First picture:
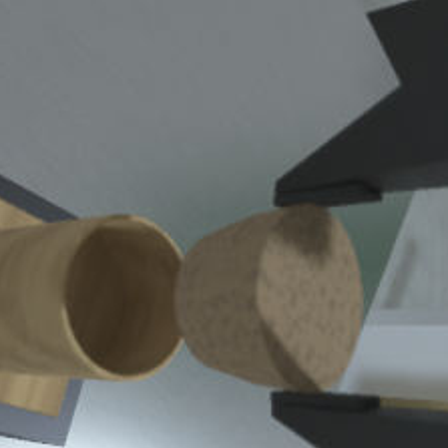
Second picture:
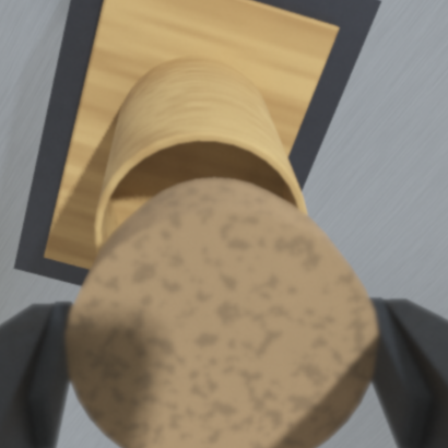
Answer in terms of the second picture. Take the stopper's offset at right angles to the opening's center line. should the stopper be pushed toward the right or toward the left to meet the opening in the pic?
toward the left

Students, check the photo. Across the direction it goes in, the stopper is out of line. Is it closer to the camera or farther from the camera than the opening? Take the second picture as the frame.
Closer

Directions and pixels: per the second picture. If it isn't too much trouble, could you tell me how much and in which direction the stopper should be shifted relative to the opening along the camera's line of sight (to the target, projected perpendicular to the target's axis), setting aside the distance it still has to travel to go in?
4.7 mm away from the camera

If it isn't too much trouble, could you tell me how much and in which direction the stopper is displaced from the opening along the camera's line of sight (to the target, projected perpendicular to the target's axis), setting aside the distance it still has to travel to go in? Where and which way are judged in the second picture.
4.7 mm toward the camera

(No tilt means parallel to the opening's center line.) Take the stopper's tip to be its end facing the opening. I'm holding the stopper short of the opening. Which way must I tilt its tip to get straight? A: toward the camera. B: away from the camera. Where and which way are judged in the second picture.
A

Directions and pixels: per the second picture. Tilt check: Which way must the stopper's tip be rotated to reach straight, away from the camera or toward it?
The tip must be rotated 3° toward the camera.
